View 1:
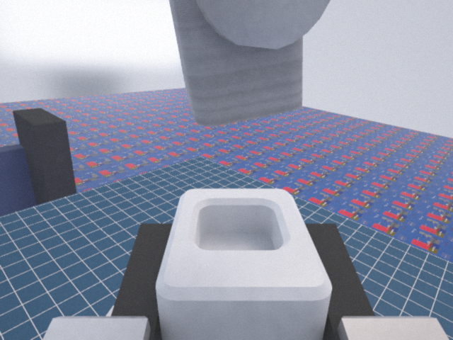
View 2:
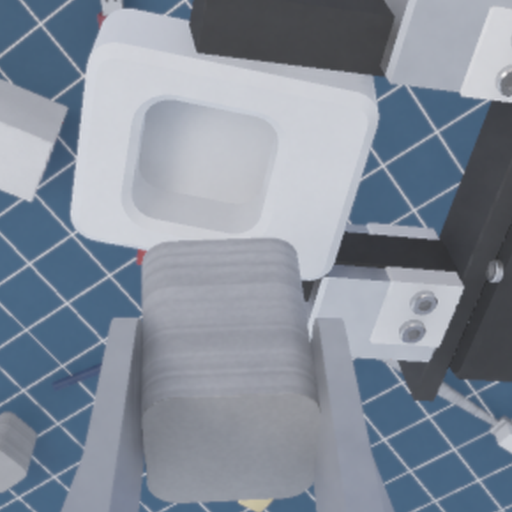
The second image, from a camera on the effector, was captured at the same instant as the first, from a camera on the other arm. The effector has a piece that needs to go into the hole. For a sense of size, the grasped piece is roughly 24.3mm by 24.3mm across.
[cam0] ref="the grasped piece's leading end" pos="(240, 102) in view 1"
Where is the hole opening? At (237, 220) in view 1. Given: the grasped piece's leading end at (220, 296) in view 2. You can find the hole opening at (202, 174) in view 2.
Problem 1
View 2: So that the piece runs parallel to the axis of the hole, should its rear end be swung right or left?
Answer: left
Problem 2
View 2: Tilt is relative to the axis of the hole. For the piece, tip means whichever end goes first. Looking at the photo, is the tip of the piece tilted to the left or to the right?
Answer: To the left.
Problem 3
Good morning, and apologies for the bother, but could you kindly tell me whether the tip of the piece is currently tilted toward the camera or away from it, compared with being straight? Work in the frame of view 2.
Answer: Toward
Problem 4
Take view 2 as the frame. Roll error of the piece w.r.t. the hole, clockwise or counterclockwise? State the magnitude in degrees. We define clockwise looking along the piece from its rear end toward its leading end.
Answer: counterclockwise, 11°
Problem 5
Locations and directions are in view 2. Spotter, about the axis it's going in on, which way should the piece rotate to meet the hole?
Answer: Clockwise
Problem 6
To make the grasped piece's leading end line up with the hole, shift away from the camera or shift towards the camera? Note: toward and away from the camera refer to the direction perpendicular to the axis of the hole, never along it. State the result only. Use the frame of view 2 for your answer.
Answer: towards
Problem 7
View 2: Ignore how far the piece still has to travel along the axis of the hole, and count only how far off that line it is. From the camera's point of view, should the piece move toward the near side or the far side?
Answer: Toward the near side.
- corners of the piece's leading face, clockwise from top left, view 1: (186, 97), (271, 82), (309, 107), (197, 130)
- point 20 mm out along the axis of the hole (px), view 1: (239, 160)
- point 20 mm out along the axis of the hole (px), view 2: (194, 230)
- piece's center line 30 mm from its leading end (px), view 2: (230, 444)
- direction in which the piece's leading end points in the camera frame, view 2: [-0.05, -0.74, 0.67]
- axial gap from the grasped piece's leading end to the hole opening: 3.72 cm
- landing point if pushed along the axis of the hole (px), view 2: (231, 181)
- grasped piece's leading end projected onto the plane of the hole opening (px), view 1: (237, 230)
